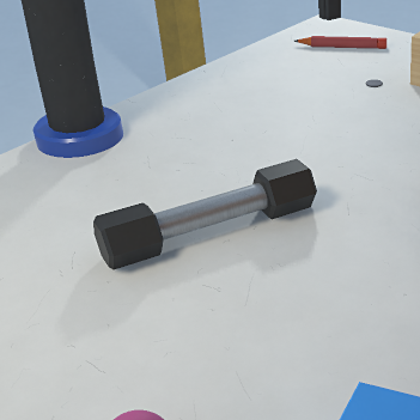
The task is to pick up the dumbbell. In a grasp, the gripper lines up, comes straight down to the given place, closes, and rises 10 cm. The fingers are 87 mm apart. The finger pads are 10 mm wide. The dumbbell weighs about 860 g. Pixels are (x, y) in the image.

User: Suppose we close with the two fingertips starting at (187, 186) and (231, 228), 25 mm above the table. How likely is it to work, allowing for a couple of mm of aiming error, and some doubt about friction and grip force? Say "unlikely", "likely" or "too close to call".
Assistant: too close to call
